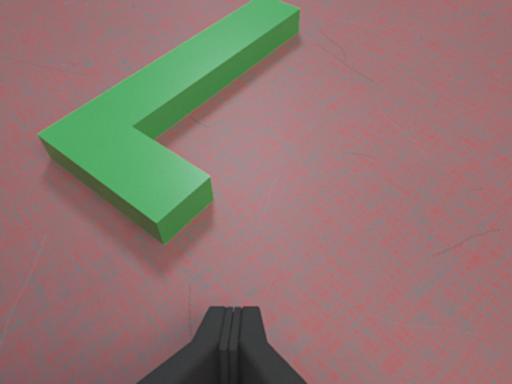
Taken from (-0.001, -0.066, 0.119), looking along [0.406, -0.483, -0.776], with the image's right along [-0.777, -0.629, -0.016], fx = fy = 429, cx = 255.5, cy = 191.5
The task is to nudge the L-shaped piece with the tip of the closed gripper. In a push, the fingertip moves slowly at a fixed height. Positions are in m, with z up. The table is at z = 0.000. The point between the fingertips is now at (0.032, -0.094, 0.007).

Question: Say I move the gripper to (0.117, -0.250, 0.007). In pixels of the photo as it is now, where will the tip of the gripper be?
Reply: (306, 4)

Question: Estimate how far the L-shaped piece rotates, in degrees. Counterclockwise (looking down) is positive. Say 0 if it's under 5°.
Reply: 0
